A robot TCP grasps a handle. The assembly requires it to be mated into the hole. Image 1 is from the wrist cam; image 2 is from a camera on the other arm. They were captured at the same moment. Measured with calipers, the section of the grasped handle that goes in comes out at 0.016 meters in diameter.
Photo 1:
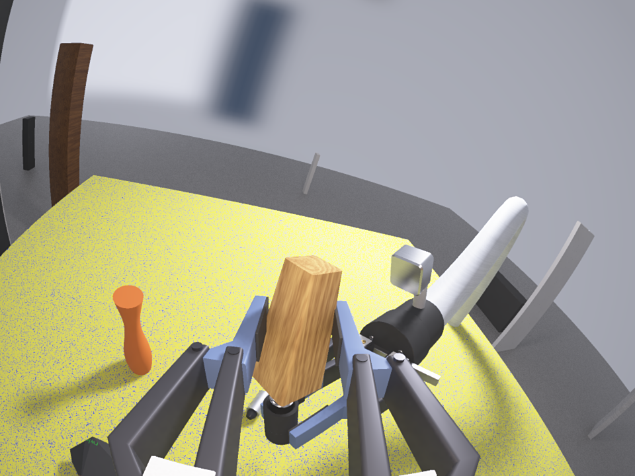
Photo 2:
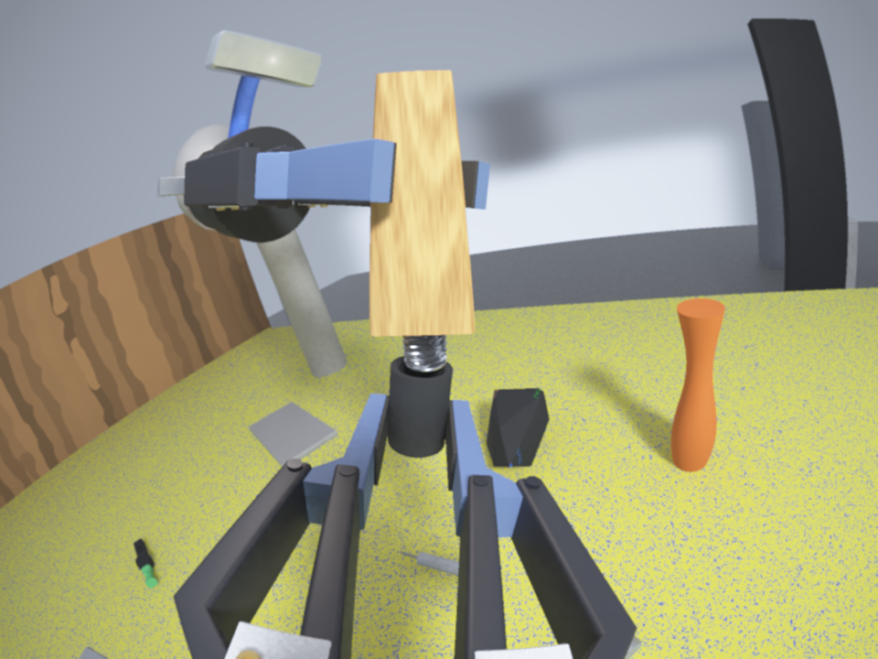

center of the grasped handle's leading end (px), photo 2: [425, 361]
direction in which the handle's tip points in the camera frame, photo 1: [-0.22, 0.95, 0.24]
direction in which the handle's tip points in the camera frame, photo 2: [0.02, 0.90, 0.43]
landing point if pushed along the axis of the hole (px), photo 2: [425, 368]
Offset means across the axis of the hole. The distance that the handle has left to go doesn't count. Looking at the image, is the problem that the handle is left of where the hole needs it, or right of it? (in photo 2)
It's right of it.
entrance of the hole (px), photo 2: [421, 366]
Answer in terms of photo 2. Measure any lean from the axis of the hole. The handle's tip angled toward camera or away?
away
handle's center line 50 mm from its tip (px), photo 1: [295, 342]
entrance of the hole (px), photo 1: [280, 403]
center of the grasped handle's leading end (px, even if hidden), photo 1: [280, 399]
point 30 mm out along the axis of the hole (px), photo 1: [280, 371]
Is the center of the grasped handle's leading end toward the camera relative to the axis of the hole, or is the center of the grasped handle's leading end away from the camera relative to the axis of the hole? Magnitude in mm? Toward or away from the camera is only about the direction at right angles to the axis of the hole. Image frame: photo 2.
toward, 1.1 mm
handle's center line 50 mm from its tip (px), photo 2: [420, 226]
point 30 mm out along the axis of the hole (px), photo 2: [427, 288]
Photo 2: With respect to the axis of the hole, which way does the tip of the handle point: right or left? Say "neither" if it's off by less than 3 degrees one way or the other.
right
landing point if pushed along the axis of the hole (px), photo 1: [280, 402]
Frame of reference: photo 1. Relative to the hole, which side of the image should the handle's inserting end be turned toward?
Right
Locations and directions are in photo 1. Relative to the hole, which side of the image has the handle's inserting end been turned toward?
Left
